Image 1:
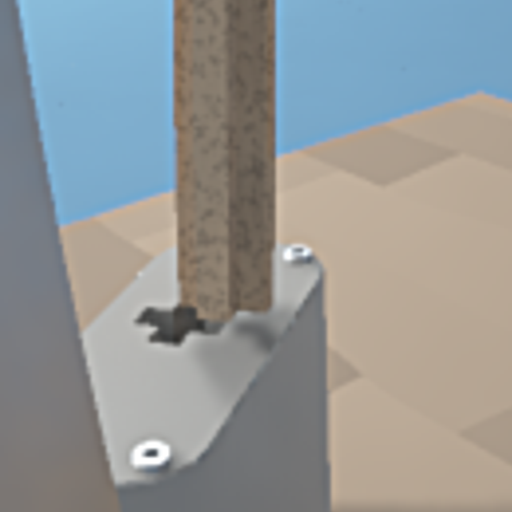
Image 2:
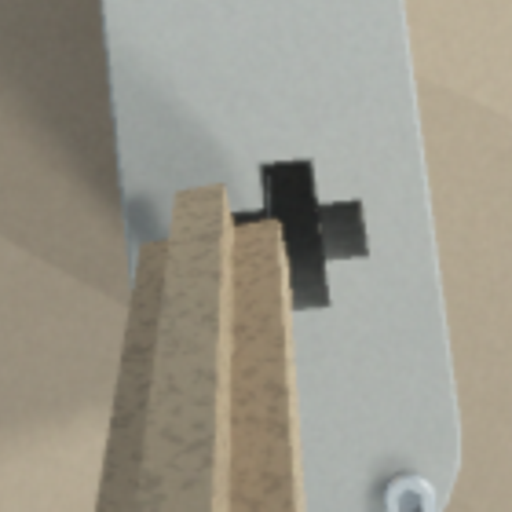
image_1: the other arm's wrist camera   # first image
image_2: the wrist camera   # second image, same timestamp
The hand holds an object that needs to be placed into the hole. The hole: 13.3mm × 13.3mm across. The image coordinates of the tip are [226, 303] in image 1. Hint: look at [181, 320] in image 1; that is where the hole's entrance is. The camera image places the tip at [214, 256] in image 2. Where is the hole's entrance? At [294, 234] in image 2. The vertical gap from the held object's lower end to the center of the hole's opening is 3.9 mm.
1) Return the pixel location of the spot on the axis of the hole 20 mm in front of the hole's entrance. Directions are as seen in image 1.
[169, 193]
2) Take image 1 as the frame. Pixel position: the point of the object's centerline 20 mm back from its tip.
[225, 165]
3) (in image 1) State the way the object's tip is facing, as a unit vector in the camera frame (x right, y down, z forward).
[-0.01, 0.96, 0.29]
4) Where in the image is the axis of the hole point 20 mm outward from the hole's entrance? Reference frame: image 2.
[300, 307]
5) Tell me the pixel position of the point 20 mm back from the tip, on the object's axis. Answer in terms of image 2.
[208, 366]
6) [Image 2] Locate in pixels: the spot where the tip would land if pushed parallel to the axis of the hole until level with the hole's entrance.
[215, 243]
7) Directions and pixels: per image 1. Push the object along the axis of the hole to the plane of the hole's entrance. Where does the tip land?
[228, 327]
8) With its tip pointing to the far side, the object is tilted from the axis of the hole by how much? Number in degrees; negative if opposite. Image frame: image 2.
-7
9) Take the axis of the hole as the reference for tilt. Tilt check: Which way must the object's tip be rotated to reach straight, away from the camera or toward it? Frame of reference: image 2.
The tip must be rotated 7° away from the camera.
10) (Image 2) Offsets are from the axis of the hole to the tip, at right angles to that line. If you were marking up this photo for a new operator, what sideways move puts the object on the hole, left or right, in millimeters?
Right, 7 mm
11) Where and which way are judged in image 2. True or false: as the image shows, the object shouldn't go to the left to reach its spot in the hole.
True
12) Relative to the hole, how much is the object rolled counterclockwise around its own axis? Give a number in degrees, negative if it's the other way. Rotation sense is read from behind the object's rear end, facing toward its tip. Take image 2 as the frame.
5
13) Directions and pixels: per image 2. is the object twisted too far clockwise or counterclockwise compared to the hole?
counterclockwise
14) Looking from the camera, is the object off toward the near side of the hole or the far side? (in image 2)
Far side
